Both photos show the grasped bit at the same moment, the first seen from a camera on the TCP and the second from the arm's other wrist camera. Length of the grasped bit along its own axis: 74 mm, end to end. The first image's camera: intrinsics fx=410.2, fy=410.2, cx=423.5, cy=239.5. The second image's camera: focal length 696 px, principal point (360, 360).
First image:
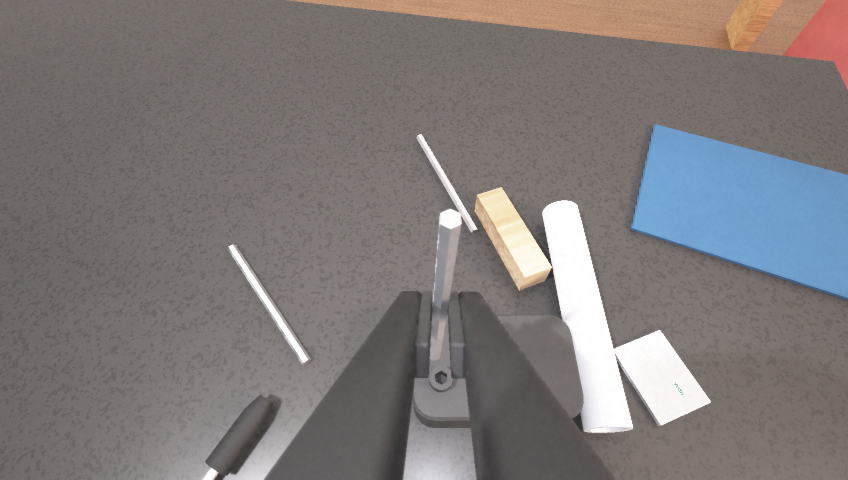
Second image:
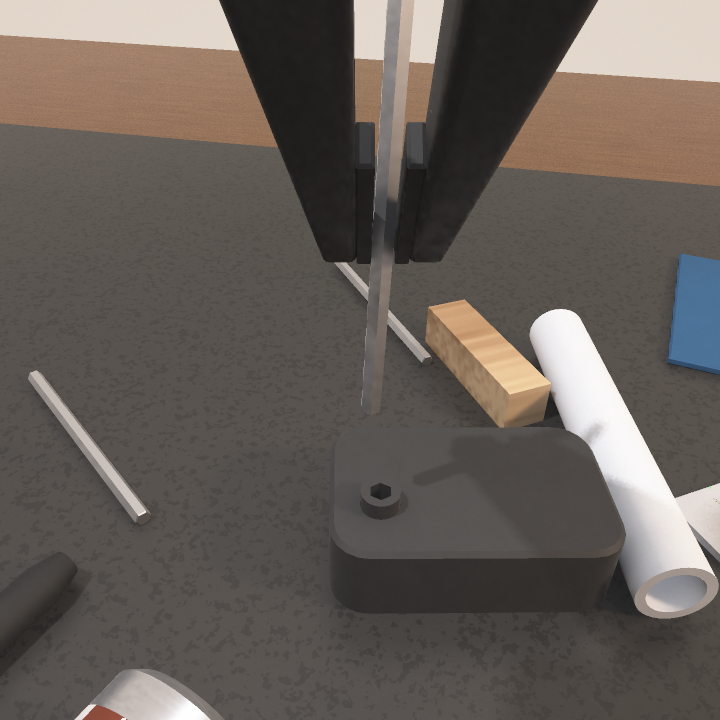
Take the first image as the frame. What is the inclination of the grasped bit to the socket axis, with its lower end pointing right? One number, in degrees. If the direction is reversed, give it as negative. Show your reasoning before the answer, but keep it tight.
Lower end at (434, 354)
50 mm back along its center line: (442, 282)
If it were straight, that would be at (435, 287)
The difference has a component of 7.5 px right
At about 4.55 px/mm, that's 7.5 / 4.55 = 1.6 mm
Its upper end leans asin(1.6 / 50) = 2° that way, so its lower end points left
So: -2
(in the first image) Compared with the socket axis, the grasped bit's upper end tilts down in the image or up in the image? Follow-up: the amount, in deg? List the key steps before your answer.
Lower end at (434, 354)
50 mm back along its center line: (442, 282)
If it were straight, that would be at (435, 287)
The difference has a component of 4.9 px up in the image
At about 4.11 px/mm, that's 4.9 / 4.11 = 1.2 mm
Its upper end leans asin(1.2 / 50) = 1° that way, so its lower end points down in the image
So: 1 degree up
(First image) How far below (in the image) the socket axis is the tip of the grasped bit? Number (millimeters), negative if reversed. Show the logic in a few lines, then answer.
Lower end at (434, 354), socket at (441, 377)
Gap along the axis ≈ 20.9 mm
Pushed straight in, it lands at (433, 371)
Its miss has a component of 5.7 px up in the image
Scale that way ≈ 2.81 px/mm
Offset = 5.7 / 2.81 = 2.0 mm
So: -2.0
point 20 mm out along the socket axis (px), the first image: (442, 362)
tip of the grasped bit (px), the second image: (370, 409)
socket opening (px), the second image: (380, 491)
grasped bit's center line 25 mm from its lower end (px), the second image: (378, 298)
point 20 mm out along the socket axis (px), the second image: (384, 419)
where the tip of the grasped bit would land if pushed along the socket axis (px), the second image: (368, 484)
